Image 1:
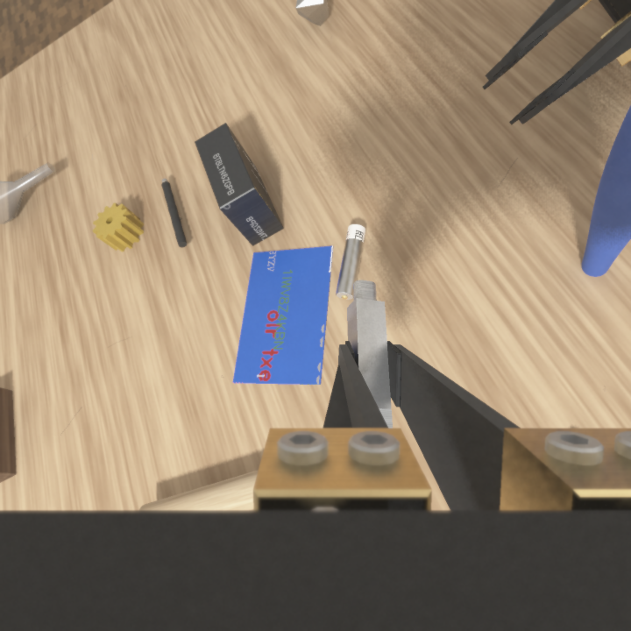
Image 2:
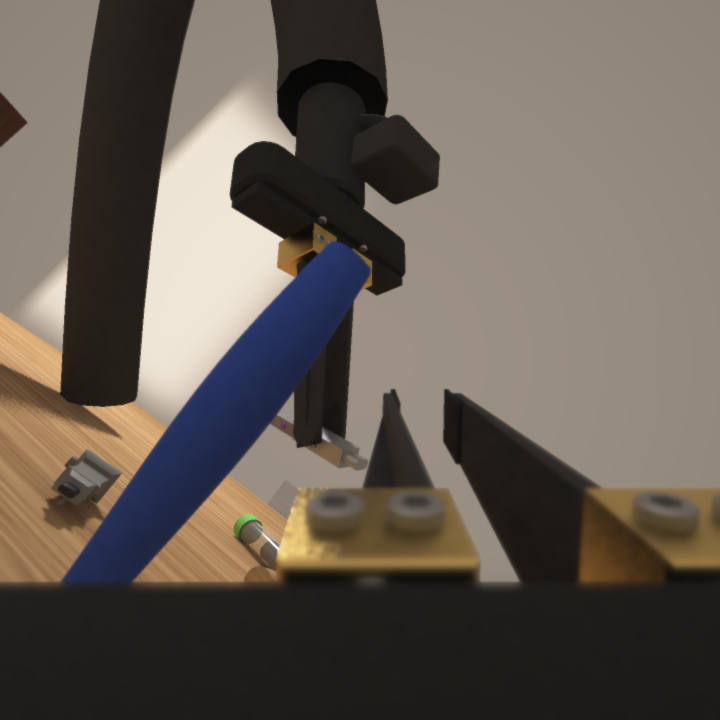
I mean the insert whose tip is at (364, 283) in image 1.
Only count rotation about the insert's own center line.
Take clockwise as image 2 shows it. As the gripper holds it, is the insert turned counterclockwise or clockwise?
Counterclockwise
